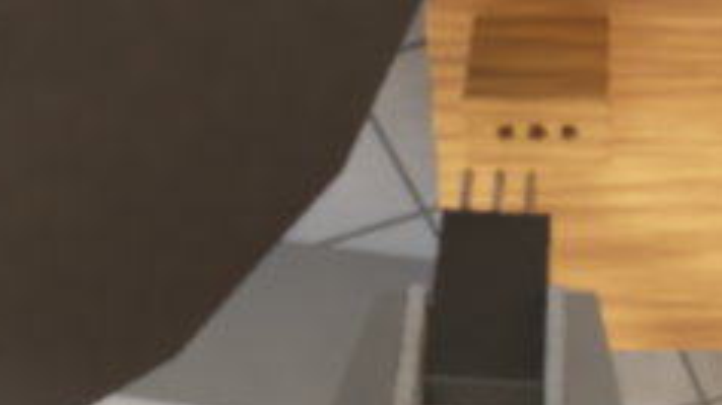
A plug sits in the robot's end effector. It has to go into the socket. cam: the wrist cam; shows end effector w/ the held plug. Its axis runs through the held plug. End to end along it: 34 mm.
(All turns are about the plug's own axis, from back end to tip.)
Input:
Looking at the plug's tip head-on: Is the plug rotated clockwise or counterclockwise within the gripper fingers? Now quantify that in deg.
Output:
Counterclockwise, 4°
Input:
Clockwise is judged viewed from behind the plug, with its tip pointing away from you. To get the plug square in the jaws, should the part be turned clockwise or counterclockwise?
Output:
Counterclockwise
